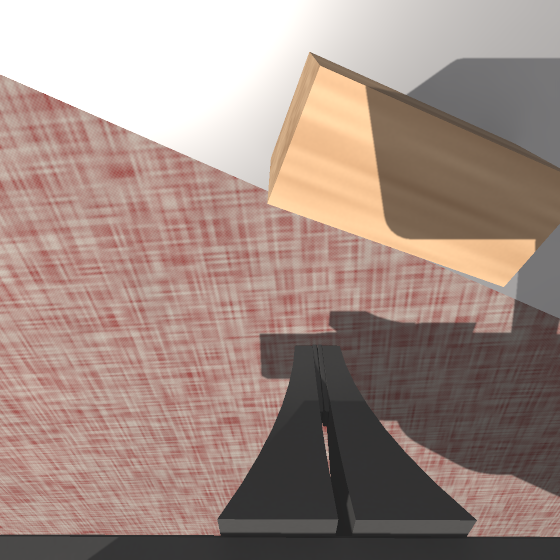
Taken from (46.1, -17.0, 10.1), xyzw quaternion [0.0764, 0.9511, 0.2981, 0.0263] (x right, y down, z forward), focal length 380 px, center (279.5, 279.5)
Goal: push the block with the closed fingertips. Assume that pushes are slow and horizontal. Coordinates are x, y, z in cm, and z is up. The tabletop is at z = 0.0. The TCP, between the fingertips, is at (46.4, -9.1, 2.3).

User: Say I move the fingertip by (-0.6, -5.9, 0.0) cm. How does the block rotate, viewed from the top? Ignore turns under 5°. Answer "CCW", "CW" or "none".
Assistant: CW

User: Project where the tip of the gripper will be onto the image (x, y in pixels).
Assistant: (316, 139)
